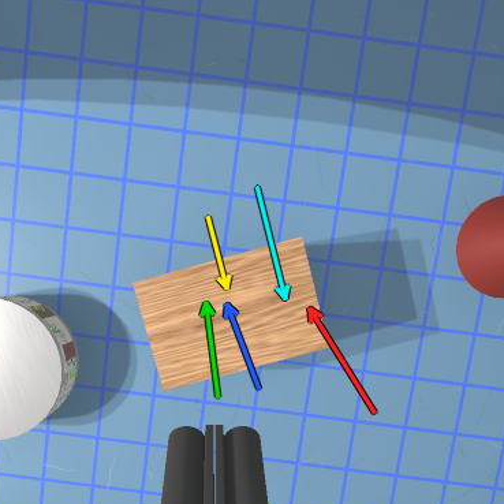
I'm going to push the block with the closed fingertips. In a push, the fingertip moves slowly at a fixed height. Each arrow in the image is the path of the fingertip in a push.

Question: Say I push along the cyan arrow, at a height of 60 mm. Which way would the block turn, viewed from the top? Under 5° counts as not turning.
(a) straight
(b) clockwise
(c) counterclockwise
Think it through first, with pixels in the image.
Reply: The push goes from [257, 187] to [285, 298].
In the image, it goes mostly down.
The center of mass is at [229, 311].
The push's line passes right of the center of mass.
Pushing down, right of the center of mass, turns it clockwise.
Answer: b
